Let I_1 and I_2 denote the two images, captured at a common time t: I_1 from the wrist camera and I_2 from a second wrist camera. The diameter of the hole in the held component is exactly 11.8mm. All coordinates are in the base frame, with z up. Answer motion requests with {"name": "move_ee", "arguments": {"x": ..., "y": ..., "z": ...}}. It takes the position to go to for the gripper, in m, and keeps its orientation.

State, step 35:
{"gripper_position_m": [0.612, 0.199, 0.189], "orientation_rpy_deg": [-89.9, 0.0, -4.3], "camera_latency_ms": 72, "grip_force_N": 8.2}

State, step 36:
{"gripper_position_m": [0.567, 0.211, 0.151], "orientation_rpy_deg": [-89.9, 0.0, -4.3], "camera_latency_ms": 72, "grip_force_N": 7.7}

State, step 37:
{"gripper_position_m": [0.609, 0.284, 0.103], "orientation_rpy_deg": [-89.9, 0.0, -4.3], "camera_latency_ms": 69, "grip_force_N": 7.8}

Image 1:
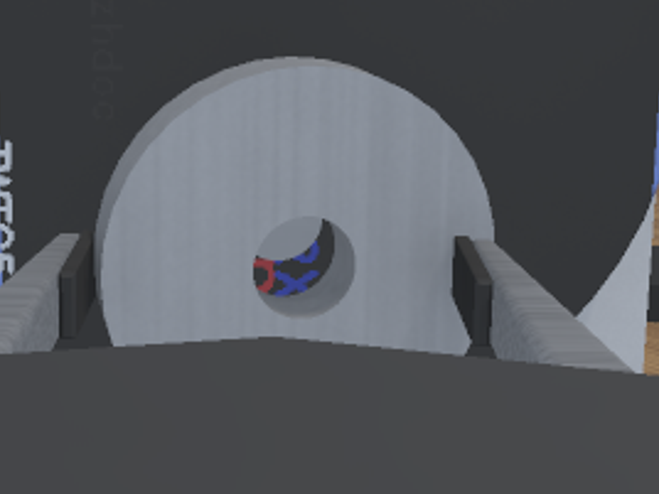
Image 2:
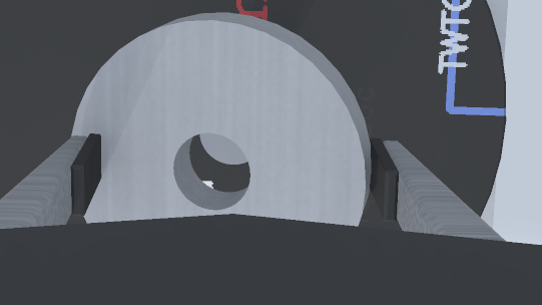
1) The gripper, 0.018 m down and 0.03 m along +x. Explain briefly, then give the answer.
Now at [0.609, 0.284, 0.103]
Move by [0.030, 0.000, -0.018]
x: 0.609 + 0.030 = 0.639
y: 0.284 + 0.000 = 0.284
z: 0.103 - 0.018 = 0.085
So: {"name": "move_ee", "arguments": {"x": 0.639, "y": 0.284, "z": 0.085}}
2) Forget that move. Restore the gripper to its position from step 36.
{"name": "move_ee", "arguments": {"x": 0.567, "y": 0.211, "z": 0.151}}
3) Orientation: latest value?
[-89.9, 0.0, -4.3]
